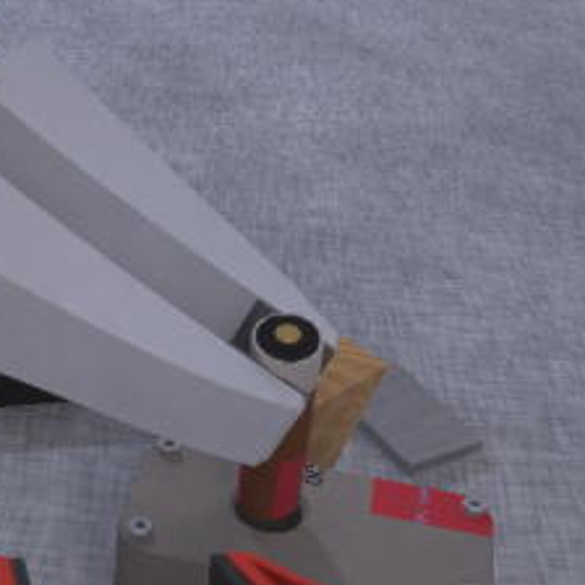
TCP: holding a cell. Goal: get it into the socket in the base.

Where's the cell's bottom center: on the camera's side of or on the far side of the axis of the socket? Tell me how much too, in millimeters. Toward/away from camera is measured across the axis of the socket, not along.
Camera's side, 0.7 mm
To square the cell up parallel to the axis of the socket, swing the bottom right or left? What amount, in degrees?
Left, 1.7 degrees
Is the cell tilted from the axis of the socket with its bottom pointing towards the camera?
No
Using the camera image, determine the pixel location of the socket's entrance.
[270, 506]
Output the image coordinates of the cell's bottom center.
[268, 495]
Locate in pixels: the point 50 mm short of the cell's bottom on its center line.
[287, 337]
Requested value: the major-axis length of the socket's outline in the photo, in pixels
69 px
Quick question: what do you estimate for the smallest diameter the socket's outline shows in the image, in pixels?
44 px
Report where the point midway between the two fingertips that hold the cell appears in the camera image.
[303, 402]
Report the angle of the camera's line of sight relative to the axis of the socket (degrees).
50.3 degrees
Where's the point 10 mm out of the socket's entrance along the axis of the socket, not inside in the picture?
[276, 472]
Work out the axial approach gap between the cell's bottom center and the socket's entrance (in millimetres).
3.6 mm
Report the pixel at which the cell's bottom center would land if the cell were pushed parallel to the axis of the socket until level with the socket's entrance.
[266, 507]
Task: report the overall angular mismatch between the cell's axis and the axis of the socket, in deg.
12.8 degrees
